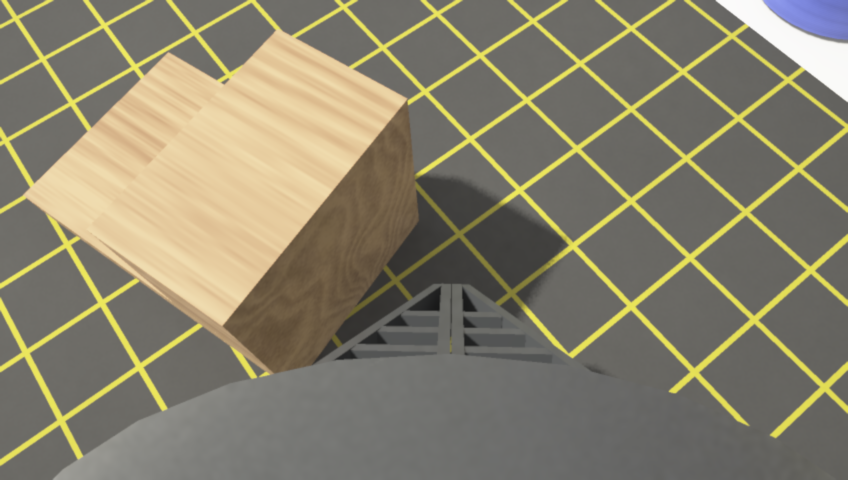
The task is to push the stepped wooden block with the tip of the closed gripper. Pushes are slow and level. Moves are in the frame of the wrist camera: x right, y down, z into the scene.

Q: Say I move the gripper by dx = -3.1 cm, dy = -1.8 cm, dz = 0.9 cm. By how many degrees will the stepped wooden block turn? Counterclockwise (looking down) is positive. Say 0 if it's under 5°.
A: 0
